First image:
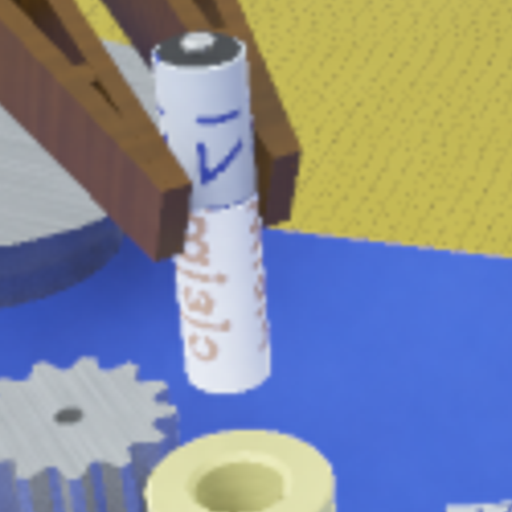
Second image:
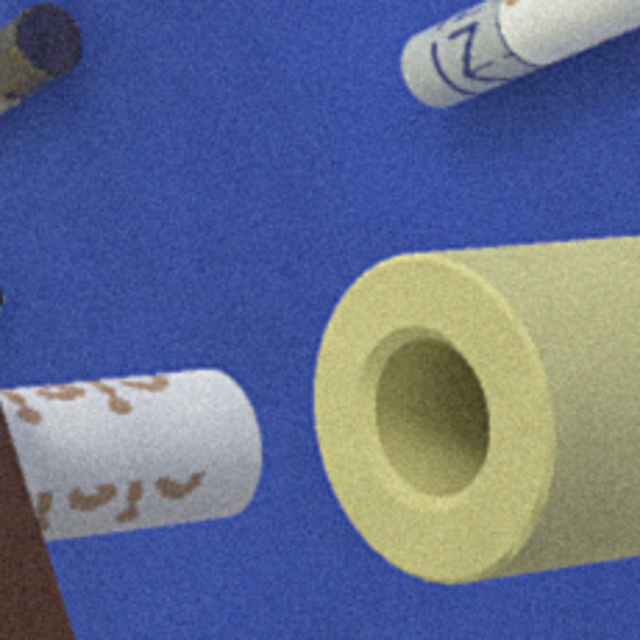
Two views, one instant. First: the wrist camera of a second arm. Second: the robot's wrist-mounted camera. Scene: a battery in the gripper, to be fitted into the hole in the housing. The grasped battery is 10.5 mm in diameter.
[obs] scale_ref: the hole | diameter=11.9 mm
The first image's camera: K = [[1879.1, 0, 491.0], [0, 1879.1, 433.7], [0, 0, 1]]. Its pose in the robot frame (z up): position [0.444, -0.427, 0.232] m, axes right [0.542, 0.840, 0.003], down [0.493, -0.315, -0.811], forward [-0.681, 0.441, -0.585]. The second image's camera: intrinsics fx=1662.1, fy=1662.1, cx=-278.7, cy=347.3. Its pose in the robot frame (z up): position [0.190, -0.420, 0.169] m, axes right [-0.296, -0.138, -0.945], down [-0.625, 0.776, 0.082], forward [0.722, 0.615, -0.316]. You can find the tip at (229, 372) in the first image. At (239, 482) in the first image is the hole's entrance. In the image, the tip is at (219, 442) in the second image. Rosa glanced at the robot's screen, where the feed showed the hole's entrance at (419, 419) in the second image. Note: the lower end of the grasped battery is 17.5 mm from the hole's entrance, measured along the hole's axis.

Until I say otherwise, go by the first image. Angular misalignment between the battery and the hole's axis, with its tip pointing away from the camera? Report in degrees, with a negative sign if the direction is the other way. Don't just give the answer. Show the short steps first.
If it were straight, the battery would be seen about 56° from end-on
It's seen about 56° from end-on
Its rear end leans 56 - 56 = 0°
Final answer: 0
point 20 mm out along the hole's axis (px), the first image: (227, 355)
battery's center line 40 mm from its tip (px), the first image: (201, 81)
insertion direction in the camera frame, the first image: [0.00, 0.81, 0.59]
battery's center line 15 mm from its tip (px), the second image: (32, 464)
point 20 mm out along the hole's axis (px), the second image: (189, 446)
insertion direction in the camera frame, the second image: [0.95, -0.08, 0.32]
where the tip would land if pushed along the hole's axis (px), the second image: (419, 419)
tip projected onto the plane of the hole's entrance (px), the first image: (239, 482)
